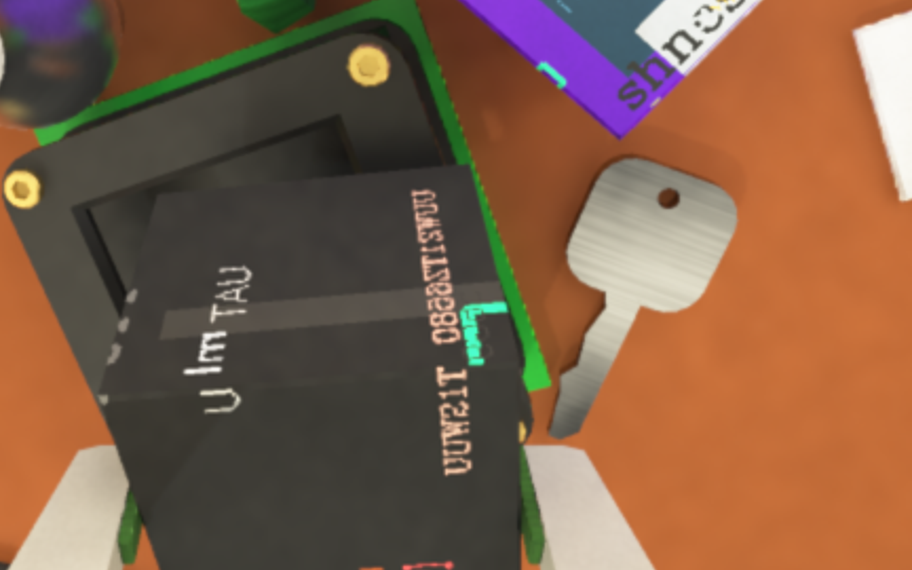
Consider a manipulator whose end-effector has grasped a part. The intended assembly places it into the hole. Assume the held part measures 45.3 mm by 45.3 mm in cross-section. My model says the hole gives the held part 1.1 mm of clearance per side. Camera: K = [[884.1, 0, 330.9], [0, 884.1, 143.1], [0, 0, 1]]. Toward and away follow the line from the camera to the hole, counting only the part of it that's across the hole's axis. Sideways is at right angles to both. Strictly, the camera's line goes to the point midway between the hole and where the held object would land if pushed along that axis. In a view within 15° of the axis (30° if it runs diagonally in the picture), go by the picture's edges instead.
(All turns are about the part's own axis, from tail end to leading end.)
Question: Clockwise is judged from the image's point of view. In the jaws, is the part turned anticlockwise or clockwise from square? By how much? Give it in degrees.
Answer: 6.6° anticlockwise
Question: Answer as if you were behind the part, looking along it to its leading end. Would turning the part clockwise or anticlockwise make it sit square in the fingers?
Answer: clockwise
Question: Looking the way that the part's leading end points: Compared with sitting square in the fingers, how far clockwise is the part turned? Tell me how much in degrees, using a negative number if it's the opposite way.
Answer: -6.6
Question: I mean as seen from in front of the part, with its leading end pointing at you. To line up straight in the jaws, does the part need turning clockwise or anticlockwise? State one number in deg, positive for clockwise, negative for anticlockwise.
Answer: -6.6
